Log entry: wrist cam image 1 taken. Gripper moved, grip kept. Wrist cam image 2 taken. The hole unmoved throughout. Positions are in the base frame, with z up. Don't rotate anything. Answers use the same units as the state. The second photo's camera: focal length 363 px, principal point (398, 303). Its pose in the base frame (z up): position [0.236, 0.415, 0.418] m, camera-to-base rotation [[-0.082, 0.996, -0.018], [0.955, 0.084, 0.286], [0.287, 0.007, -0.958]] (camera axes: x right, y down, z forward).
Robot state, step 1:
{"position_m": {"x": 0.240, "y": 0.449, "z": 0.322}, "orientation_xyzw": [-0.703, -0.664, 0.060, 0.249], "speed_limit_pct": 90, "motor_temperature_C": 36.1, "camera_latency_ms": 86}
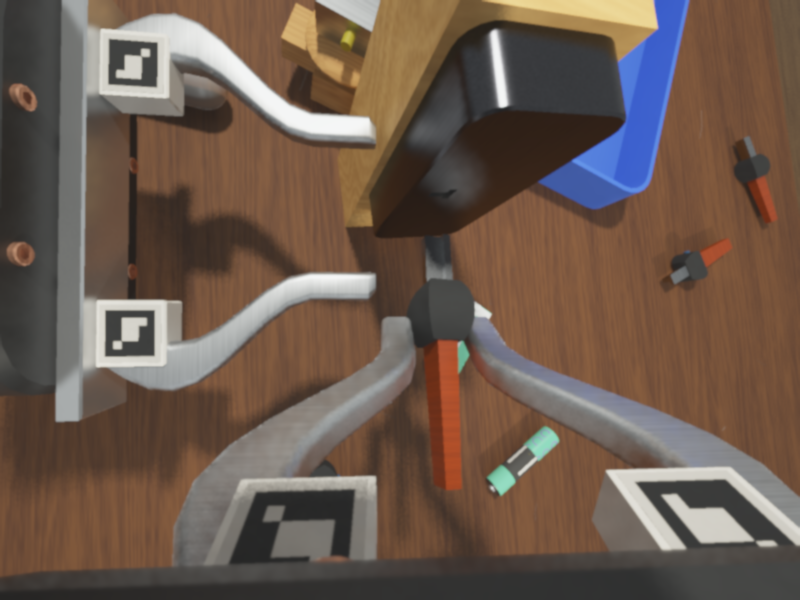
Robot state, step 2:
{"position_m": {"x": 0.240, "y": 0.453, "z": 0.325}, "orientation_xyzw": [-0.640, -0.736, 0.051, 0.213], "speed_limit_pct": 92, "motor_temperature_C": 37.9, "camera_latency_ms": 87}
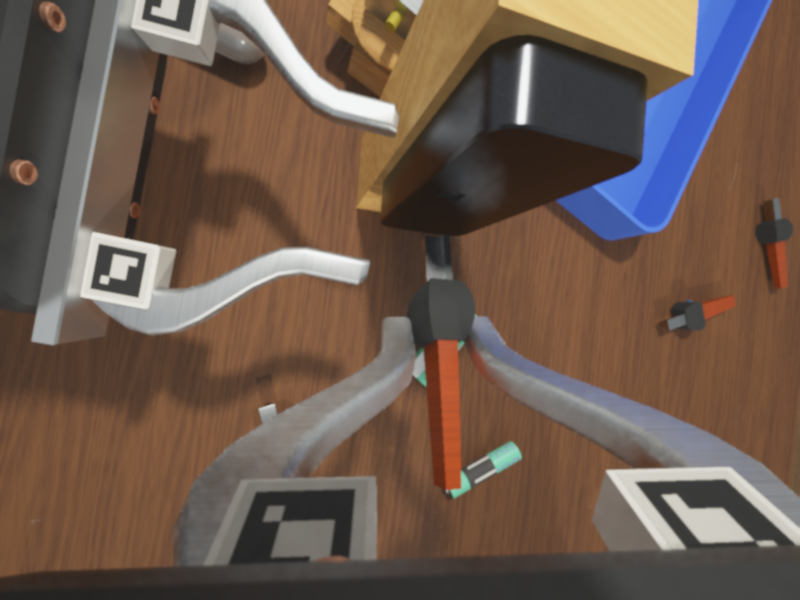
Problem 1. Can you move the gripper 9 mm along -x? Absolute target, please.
{"x": 0.231, "y": 0.453, "z": 0.325}
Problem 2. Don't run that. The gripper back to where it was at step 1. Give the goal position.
{"x": 0.240, "y": 0.449, "z": 0.322}
